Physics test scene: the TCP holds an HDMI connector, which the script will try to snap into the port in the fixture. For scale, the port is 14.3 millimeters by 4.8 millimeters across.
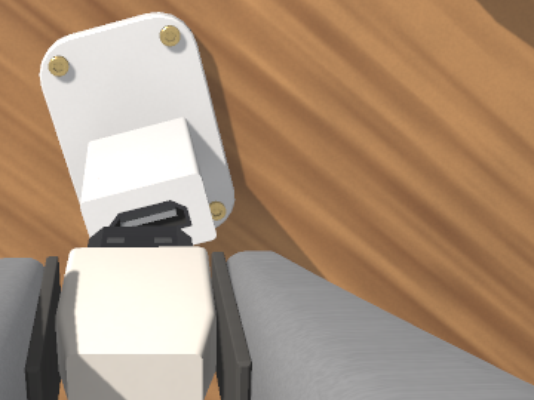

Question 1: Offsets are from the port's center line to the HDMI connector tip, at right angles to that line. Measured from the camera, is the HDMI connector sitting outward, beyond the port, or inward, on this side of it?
Inward
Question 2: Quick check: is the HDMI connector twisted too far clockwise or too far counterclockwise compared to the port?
clockwise
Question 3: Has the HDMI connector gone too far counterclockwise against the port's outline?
No
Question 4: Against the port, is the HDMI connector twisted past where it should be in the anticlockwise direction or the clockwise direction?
clockwise
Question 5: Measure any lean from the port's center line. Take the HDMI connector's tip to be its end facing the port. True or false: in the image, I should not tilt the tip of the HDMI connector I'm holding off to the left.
False
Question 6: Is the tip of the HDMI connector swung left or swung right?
It's swung right.
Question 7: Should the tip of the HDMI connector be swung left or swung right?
It should be swung left.
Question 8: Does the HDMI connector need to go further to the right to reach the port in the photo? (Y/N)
Y
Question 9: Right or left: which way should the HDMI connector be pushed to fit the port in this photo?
It should be pushed to the right.
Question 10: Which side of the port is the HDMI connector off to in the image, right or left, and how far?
Left, 1.5 mm
